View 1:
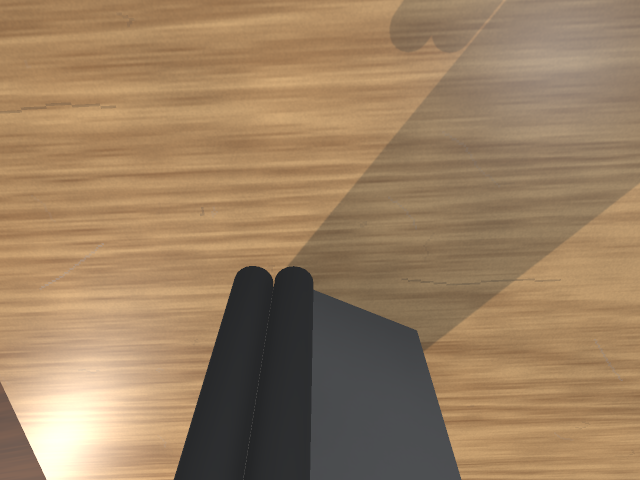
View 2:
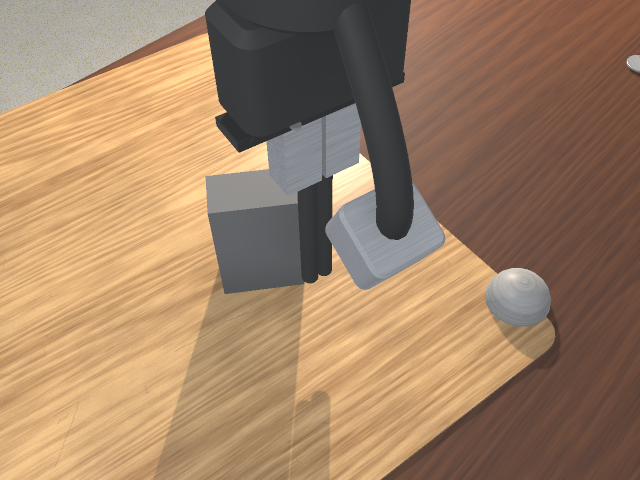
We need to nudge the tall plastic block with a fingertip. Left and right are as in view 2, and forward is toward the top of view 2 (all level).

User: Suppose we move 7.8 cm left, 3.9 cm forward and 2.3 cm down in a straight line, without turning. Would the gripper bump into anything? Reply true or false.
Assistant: true
